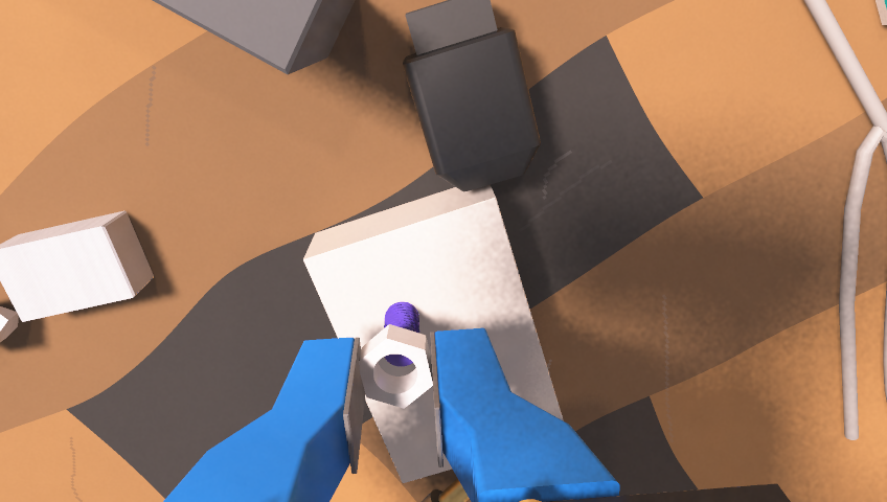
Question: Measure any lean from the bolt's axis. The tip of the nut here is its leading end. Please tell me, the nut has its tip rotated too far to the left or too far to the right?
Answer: Too far to the right.
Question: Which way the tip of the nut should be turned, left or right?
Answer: It should be turned to the left.
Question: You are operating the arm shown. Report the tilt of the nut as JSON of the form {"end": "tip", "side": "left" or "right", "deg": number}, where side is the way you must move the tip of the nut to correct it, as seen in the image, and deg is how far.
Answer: {"end": "tip", "side": "left", "deg": 3}
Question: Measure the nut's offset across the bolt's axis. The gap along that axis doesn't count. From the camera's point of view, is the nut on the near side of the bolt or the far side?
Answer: The near side.
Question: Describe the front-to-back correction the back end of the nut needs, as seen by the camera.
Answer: Leaning away from the camera
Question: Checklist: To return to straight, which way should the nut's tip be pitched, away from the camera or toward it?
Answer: The tip should be pitched 4° toward the camera.
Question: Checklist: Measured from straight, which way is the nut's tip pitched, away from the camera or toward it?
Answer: The tip is pitched 4° away from the camera.
